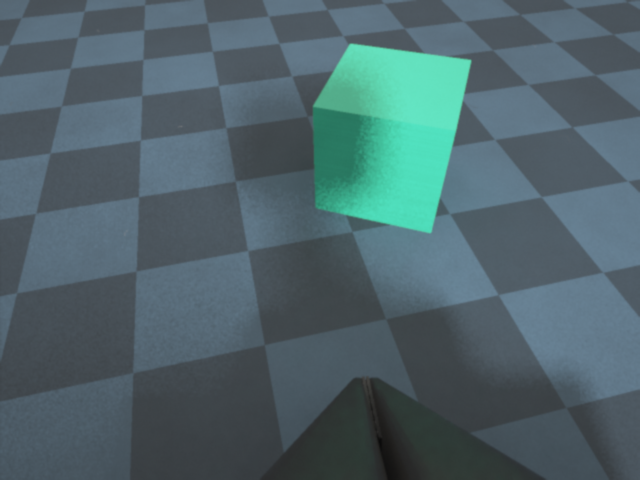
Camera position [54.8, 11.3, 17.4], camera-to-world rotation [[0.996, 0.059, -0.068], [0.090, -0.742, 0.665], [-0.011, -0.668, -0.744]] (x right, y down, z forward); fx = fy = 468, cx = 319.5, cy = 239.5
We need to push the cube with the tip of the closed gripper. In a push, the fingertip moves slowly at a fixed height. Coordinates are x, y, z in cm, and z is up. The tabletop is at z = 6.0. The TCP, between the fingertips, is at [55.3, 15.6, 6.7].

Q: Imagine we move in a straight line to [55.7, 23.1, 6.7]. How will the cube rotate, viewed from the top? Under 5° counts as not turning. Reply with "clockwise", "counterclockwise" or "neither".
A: neither

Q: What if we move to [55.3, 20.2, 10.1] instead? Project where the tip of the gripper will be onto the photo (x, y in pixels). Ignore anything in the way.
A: [378, 169]

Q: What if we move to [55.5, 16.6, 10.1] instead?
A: [388, 290]
